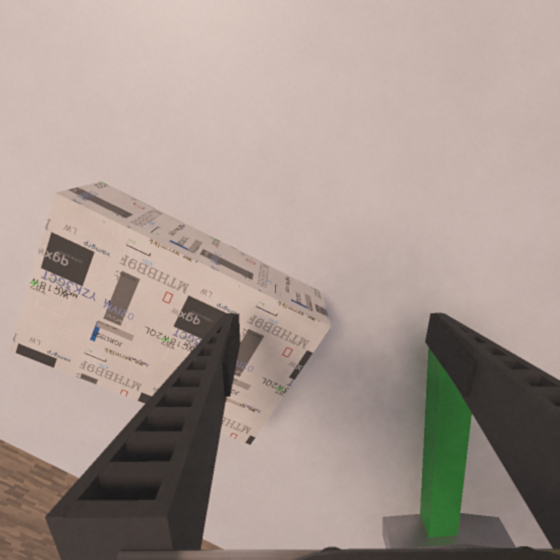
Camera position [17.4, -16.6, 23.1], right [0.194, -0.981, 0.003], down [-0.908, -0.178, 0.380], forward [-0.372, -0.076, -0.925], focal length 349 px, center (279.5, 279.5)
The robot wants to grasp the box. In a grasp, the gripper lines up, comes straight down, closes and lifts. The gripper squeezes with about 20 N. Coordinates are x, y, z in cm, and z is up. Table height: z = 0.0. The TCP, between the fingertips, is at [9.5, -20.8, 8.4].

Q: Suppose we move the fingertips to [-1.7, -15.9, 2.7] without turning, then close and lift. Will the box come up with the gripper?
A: No
